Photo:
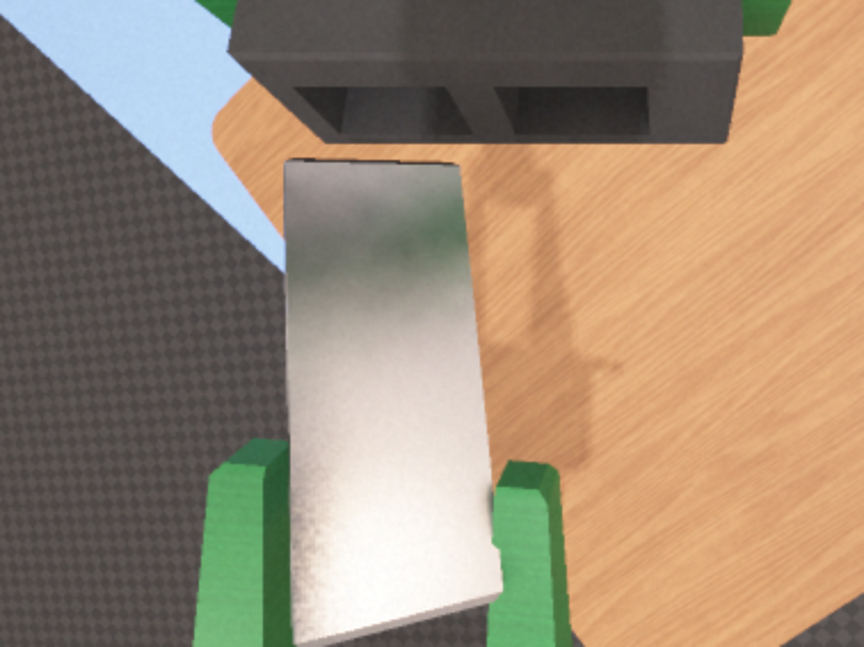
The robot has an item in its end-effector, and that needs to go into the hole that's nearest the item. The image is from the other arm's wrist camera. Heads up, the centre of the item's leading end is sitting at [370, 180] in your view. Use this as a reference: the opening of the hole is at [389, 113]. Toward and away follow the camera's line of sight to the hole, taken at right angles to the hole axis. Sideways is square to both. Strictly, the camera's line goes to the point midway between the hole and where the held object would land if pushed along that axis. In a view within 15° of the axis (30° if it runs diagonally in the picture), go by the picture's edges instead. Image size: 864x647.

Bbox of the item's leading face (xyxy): [291, 157, 450, 199]
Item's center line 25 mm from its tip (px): [380, 358]
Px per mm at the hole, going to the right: 7.0
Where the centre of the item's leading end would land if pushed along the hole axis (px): [382, 92]
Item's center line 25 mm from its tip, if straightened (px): [345, 362]
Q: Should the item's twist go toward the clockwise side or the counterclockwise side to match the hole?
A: counterclockwise
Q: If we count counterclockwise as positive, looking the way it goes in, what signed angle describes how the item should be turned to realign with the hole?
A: 26.7°
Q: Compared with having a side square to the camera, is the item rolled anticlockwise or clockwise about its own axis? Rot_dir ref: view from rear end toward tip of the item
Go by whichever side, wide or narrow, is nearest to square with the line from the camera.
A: Clockwise
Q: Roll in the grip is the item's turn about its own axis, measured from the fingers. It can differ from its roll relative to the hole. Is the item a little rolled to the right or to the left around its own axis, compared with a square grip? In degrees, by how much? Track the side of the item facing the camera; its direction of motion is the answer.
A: Right, 25.9°
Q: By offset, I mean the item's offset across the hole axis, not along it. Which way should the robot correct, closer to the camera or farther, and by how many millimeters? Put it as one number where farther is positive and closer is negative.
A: +7 mm
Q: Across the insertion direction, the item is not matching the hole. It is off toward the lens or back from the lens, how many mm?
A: Toward the lens, 7 mm.
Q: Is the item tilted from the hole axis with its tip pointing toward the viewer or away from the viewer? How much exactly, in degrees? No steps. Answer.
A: Away, 4.2°
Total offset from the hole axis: 7 mm
